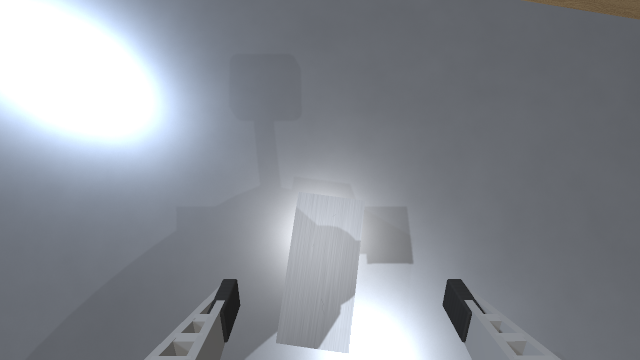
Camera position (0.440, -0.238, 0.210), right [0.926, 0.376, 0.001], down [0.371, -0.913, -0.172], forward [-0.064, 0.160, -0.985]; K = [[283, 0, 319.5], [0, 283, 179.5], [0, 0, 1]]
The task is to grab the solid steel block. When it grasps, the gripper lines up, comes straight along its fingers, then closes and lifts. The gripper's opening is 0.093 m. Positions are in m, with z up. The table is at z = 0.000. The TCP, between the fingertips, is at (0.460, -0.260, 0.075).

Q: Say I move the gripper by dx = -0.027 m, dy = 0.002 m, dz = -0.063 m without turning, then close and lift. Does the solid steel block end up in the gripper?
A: Yes

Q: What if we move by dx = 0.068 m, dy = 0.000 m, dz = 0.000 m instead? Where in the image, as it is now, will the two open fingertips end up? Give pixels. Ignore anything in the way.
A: (380, 353) and (592, 353)

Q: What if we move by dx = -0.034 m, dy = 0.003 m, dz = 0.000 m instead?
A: (174, 256) and (375, 255)

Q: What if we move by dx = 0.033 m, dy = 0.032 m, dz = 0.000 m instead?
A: (332, 253) and (532, 253)

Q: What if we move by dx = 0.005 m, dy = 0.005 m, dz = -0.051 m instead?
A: (271, 270) and (418, 270)

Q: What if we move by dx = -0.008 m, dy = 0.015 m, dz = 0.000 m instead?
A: (237, 254) and (437, 254)
